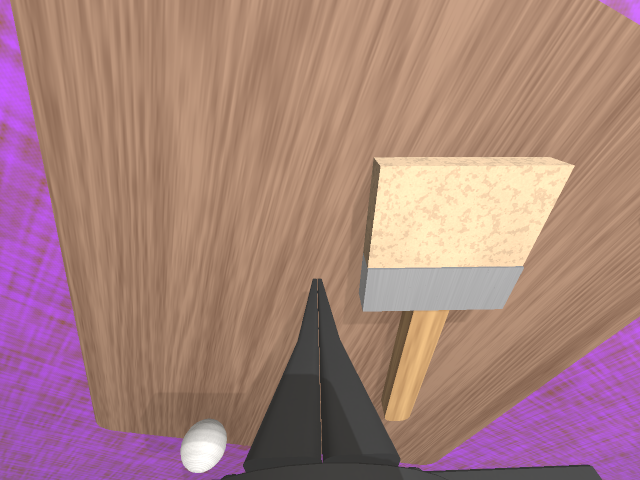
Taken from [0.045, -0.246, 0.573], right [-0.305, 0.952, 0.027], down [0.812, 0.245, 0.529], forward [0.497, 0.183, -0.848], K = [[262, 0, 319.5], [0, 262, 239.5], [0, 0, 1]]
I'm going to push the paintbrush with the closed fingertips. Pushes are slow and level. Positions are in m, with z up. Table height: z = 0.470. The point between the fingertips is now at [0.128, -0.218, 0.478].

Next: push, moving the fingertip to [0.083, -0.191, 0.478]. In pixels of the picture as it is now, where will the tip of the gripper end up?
[411, 225]

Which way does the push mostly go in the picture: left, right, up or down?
right

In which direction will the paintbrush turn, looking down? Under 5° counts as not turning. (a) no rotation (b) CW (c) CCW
b
